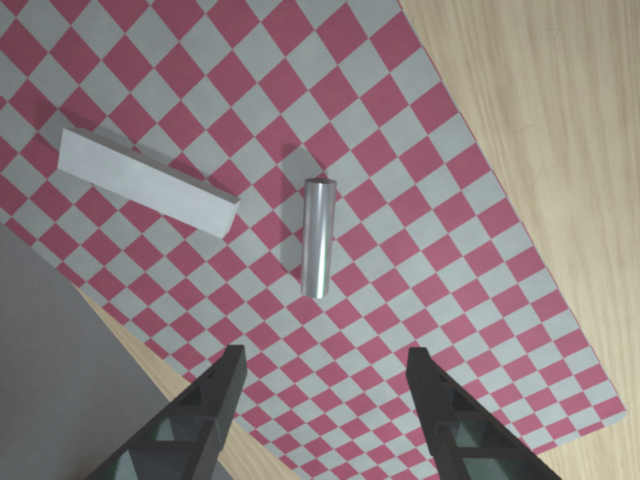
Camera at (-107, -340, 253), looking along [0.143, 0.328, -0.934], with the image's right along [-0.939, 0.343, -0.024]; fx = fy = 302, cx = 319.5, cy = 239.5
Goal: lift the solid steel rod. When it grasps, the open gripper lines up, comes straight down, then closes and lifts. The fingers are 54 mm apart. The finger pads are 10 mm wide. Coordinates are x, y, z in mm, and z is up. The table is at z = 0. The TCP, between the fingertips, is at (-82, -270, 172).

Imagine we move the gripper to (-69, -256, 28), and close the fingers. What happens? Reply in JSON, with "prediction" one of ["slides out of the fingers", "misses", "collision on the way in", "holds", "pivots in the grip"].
{"prediction": "misses"}

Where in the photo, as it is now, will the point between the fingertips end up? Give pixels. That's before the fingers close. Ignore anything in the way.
(317, 247)

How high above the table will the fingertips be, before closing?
28 mm
